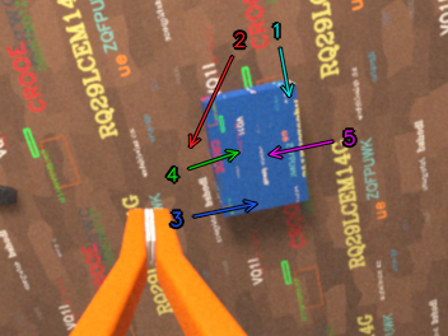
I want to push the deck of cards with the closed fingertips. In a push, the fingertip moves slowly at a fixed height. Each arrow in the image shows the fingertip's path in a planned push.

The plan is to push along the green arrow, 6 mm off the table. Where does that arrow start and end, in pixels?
From [189, 168] to [237, 152]

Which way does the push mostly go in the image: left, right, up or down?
right

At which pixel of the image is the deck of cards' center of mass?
[254, 149]

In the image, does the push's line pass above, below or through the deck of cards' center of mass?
Through it

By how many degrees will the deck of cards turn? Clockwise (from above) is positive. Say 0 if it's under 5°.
0
